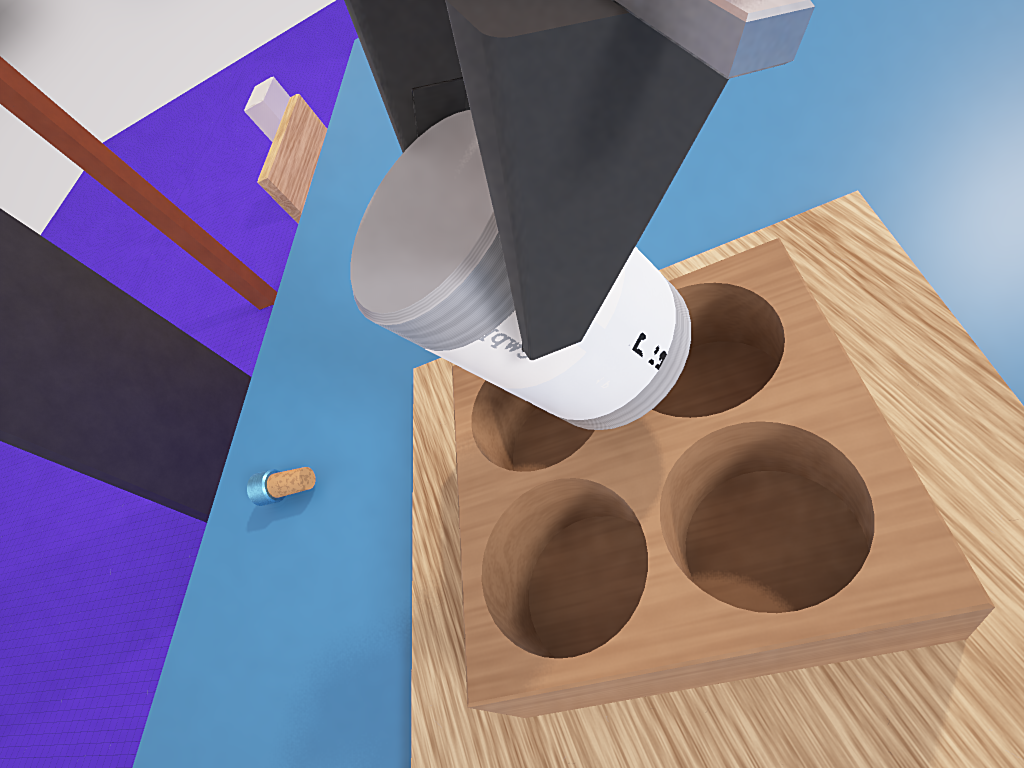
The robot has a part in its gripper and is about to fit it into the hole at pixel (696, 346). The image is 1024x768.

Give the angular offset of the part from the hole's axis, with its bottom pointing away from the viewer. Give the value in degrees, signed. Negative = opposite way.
+4
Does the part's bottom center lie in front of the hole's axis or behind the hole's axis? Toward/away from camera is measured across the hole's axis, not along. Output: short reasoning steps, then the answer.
Bottom at (613, 351), hole at (696, 346)
Gap along the axis ≈ 24.2 mm
Pushed straight in, it lands at (633, 387)
Its miss has a component of 13.2 px toward the viewer
Scale that way ≈ 2.23 px/mm
Offset = 13.2 / 2.23 = 5.9 mm
Final answer: in front
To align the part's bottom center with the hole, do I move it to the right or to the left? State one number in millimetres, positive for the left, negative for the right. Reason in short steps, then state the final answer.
Bottom at (613, 351), hole at (696, 346)
Gap along the axis ≈ 24.2 mm
Pushed straight in, it lands at (633, 387)
Its miss has a component of 74.2 px to the left
Scale that way ≈ 2.81 px/mm
Offset = 74.2 / 2.81 = 26.4 mm
Final answer: -26.4
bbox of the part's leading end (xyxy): [550, 280, 687, 425]
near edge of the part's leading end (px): (639, 414)
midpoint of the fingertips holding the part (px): (492, 264)
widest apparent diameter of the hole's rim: 170 px
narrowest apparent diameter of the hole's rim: 130 px
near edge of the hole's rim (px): (728, 410)
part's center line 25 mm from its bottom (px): (571, 320)
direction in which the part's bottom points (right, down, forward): [0.63, 0.34, 0.70]
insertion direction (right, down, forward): [0.43, 0.51, 0.75]
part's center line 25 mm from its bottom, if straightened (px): (588, 305)
